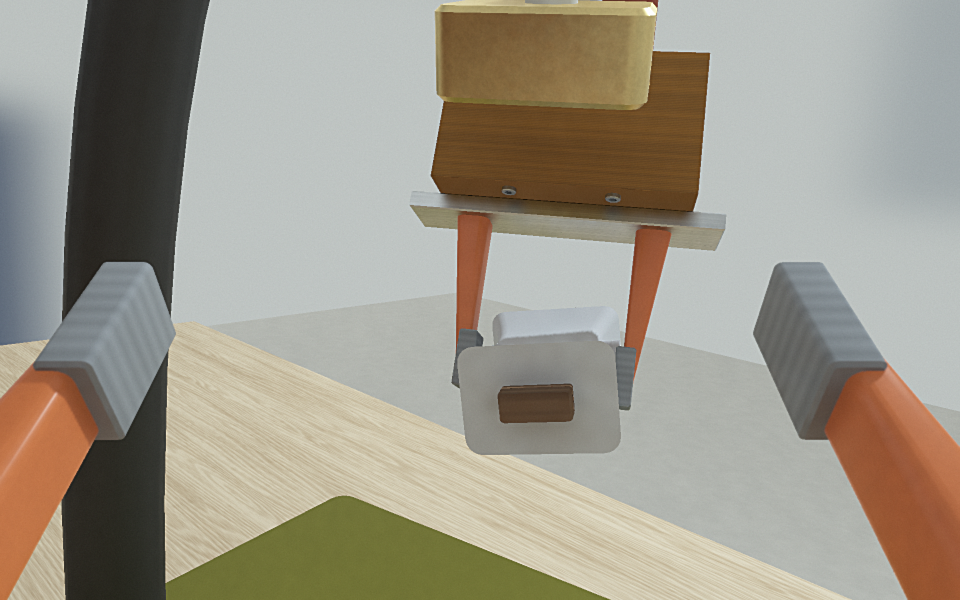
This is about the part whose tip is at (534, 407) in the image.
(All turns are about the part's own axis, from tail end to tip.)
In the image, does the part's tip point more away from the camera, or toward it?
toward

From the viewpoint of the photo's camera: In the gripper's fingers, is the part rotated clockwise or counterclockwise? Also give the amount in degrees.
counterclockwise, 9.4°

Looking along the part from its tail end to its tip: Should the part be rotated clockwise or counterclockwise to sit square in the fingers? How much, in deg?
counterclockwise, 9.4°

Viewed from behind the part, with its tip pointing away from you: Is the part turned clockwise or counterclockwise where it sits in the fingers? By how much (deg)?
clockwise, 9.4°
